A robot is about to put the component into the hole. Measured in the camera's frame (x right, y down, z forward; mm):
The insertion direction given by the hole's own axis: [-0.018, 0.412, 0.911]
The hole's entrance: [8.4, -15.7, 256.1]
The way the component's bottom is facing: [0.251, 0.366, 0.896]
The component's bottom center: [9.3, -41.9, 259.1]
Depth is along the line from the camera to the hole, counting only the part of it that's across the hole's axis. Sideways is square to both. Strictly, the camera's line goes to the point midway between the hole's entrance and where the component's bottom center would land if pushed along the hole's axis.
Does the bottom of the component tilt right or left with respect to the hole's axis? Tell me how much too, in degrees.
15 degrees right
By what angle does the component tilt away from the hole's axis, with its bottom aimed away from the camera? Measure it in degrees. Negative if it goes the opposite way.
+4
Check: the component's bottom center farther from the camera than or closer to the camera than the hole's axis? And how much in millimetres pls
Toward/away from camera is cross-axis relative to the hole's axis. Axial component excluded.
25.0 mm farther
